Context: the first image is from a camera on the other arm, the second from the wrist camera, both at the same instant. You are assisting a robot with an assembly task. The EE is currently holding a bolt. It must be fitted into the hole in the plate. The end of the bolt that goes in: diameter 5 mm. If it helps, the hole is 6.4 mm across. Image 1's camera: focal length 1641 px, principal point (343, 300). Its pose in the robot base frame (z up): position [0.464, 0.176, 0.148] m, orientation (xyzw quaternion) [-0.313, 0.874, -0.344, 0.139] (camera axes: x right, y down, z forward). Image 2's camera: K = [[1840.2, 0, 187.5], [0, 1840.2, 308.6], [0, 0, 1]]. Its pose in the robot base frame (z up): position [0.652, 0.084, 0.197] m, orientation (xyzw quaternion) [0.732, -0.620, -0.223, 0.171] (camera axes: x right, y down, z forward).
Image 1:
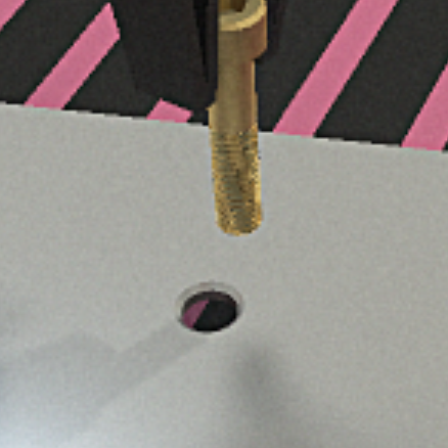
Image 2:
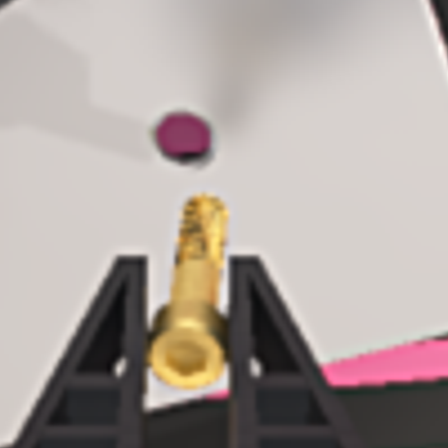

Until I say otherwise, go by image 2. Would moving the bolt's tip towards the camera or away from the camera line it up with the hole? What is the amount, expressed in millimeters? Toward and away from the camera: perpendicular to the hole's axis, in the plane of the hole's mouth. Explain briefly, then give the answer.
Image 2: leading end at (205, 212), hole at (182, 142)
Image 1: leading end at (239, 221), hole at (208, 306)
Let g be the gap along the axis, d the offset away from image 2's camera, and s the offset to the right in image 2
s ≈ 4.2 mm
In image 2 it looks 6.6 mm out along the axis: 0.46 g + 0.89 d - 0.02 s = 6.6
In image 1 it looks 8.6 mm out along the axis: 0.69 g - 0.57 d + 0.44 s = 8.6
Solving: g = 11.2 mm, d = 1.7 mm
Answer: 1.7 mm towards
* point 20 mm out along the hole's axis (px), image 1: (191, 172)
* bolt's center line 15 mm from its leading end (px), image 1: (232, 109)
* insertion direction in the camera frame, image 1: [0.03, 0.69, 0.72]
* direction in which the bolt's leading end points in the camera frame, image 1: [0.00, 0.71, 0.70]
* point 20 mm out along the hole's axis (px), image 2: (159, 231)
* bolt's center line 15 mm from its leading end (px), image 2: (195, 286)
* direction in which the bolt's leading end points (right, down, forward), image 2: [0.07, -0.53, 0.84]
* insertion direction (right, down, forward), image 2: [0.11, -0.53, 0.84]
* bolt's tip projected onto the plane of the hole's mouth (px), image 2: (216, 164)
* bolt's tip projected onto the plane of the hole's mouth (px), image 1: (246, 293)
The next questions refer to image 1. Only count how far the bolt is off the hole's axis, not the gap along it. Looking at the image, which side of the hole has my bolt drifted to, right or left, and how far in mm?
Right, 4.3 mm
